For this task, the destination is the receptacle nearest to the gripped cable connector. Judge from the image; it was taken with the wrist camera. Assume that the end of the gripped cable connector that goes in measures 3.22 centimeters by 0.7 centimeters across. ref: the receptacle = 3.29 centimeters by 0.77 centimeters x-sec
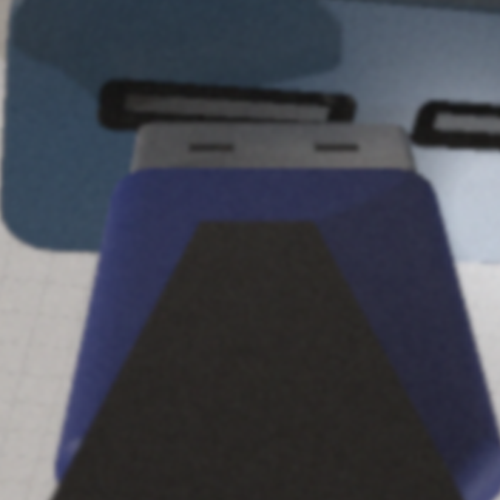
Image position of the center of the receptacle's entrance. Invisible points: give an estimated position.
[230, 112]
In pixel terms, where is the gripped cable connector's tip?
[272, 147]
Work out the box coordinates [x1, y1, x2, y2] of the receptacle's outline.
[97, 78, 355, 143]
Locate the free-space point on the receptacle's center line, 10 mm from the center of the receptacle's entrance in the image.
[242, 157]
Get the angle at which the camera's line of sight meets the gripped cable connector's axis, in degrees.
35.0°
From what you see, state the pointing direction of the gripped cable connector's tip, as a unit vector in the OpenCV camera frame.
[0.00, -0.51, 0.86]
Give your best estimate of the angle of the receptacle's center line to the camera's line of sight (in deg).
33.0°
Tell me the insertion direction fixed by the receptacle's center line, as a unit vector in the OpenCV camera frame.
[-0.16, -0.50, 0.85]
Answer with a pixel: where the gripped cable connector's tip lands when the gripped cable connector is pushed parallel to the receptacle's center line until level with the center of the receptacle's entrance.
[262, 114]
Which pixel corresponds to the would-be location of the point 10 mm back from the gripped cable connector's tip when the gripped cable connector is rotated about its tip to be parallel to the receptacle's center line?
[288, 197]
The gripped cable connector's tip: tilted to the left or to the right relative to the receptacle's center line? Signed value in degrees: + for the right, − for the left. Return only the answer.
9.2
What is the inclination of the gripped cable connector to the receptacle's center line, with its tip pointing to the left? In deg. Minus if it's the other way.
-9.2
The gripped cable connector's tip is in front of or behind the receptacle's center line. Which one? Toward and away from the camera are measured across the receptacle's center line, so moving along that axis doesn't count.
Behind
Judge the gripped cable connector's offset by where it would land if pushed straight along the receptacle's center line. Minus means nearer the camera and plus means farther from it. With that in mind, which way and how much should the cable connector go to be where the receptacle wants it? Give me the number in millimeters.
-1.7 mm
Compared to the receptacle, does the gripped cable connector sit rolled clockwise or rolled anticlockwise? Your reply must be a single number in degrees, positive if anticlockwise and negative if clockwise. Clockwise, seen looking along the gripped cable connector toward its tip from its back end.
9.9
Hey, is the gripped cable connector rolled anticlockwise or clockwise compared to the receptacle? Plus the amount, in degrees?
Anticlockwise, 9.9°
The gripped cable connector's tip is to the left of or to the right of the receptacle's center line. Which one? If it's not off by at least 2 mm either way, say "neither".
Right
